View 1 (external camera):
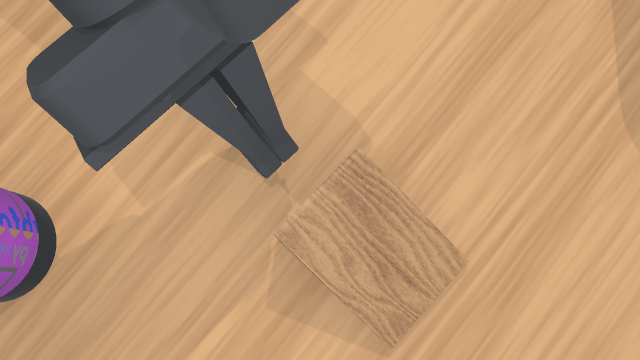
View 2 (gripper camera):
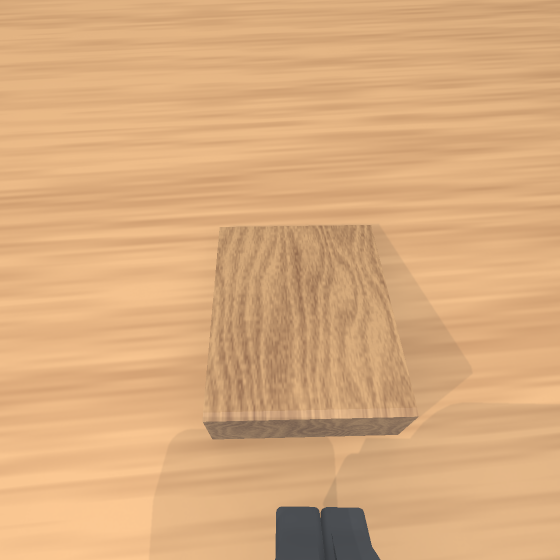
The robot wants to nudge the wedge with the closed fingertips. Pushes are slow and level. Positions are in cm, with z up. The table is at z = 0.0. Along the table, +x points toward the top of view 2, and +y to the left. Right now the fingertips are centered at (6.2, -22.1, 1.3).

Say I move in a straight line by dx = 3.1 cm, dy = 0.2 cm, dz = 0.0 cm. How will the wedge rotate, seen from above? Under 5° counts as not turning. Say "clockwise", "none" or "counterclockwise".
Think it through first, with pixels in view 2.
The push goes from (319, 524) to (307, 384).
In view 2, it goes mostly up.
The center of mass is at (302, 339). Projected to the push's height, it's at (303, 330).
The push's line passes through the center of mass.
Pushing up, through the center of mass, slides it with almost no turn.
Answer: none

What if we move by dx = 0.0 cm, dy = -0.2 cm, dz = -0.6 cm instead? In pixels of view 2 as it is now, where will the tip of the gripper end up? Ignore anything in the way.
(327, 525)
